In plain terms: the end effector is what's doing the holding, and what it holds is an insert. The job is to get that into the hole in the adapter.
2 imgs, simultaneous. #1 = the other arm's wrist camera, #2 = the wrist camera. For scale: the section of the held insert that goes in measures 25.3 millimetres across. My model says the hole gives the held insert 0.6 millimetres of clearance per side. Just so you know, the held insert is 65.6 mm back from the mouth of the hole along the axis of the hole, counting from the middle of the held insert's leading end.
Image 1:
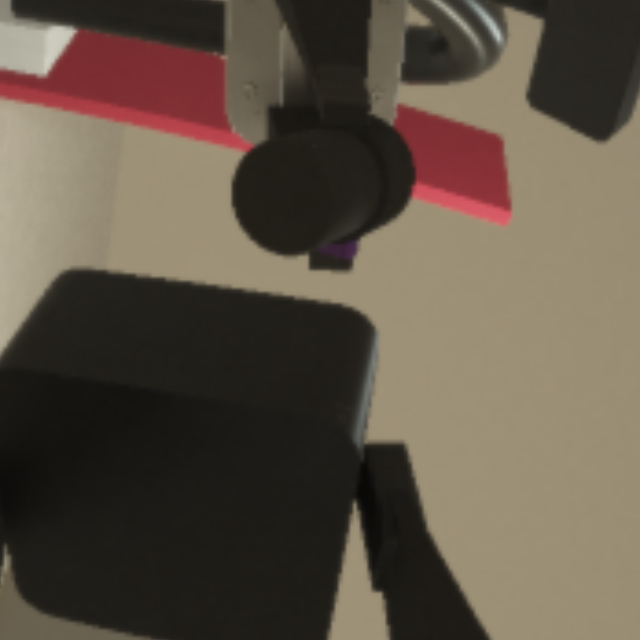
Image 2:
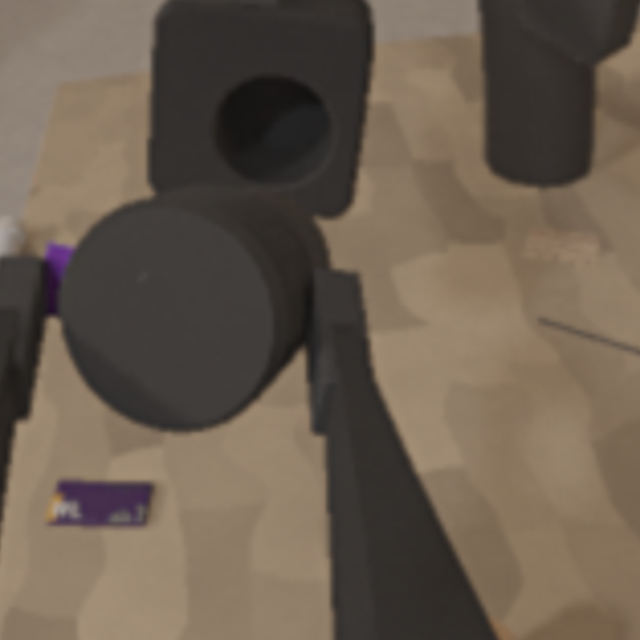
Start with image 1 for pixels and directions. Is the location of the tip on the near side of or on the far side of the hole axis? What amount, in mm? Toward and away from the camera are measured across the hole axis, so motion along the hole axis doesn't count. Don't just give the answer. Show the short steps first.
Image 1: tip at (281, 199), hole at (186, 388)
Image 2: tip at (256, 265), hole at (273, 133)
Let g be the gap along the axis, d the offset away from image 1's camera, and s the offset to the right in image 1
s ≈ 2.5 mm
In image 1 it looks 44.1 mm out along the axis: 0.64 g - 0.76 d + 0.01 s = 44.1
In image 2 it looks 1.2 mm across the axis (right is positive): -0.93 d - 0.37 s = 1.2
Solving: g = 66.2 mm, d = -2.3 mm
=> 2.3 mm to the near side

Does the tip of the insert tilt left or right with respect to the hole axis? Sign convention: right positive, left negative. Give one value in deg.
-21

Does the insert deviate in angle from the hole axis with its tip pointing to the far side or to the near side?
Near side

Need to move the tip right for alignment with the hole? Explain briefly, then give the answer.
Tip at (281, 199), hole at (186, 388)
Gap along the axis ≈ 65.6 mm
Pushed straight in, it lands at (206, 384)
Its miss has a component of 16.7 px right
Scale that way ≈ 6.61 px/mm
Offset = 16.7 / 6.61 = 2.5 mm
=> No

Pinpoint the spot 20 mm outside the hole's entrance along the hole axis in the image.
(216, 318)

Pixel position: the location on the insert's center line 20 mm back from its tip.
(320, 184)

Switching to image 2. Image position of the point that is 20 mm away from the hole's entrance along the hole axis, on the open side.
(266, 169)

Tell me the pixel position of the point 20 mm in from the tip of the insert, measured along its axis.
(221, 286)

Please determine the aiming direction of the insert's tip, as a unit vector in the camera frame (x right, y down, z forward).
[0.33, -0.15, 0.93]

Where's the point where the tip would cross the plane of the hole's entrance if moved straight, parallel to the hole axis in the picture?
(281, 121)

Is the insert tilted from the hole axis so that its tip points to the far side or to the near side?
Far side

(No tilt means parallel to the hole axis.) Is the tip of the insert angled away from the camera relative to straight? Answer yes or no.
yes
